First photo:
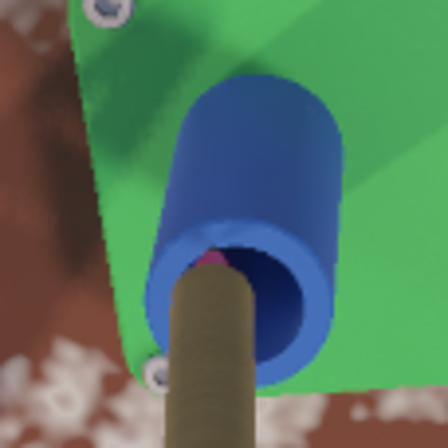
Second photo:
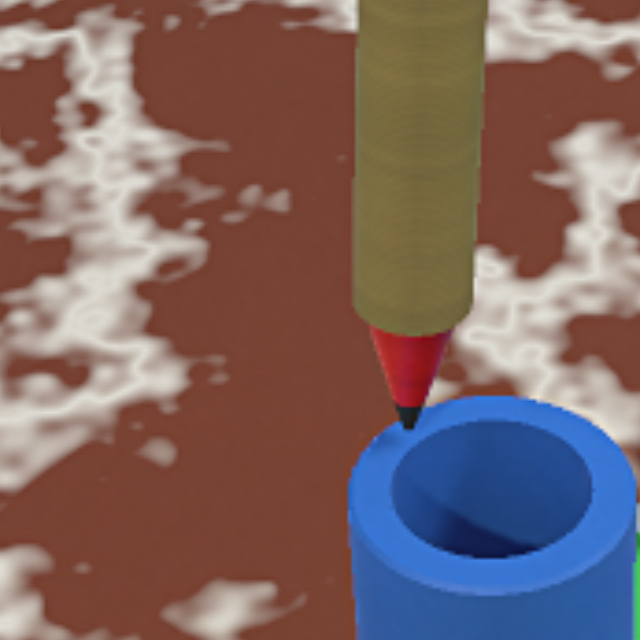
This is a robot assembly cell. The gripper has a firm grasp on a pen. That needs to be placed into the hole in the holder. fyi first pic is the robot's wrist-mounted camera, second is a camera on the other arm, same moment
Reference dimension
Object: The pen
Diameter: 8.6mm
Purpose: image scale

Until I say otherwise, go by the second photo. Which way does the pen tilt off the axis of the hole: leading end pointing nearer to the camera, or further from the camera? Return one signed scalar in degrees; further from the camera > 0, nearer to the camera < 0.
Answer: -1.5

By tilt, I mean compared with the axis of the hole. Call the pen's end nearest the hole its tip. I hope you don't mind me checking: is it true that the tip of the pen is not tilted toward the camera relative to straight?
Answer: No

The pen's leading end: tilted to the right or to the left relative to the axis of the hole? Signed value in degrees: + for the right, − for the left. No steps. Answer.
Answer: -3.6

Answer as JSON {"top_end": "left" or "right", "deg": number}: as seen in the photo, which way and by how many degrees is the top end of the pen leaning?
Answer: {"top_end": "right", "deg": 3.6}

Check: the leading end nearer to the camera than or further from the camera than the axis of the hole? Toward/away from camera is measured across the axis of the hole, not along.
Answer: Further

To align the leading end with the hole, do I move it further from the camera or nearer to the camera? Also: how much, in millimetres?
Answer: Nearer, 5 mm

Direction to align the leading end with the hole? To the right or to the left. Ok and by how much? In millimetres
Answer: Right, 6 mm

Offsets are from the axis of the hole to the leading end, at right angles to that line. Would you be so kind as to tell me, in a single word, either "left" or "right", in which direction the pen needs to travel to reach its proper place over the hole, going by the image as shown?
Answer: right
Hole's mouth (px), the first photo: (238, 307)
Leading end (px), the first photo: (212, 248)
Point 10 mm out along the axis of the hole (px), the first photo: (232, 350)
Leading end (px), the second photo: (408, 427)
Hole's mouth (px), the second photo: (491, 487)
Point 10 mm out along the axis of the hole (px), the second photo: (489, 383)
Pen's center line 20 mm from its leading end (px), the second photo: (415, 207)
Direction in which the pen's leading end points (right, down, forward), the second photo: [-0.03, 0.79, 0.61]
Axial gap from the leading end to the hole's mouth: 1 mm
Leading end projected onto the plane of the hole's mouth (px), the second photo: (409, 440)
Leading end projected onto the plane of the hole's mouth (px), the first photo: (213, 243)

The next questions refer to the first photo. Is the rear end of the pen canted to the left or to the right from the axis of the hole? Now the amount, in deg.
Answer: Right, 4.0°
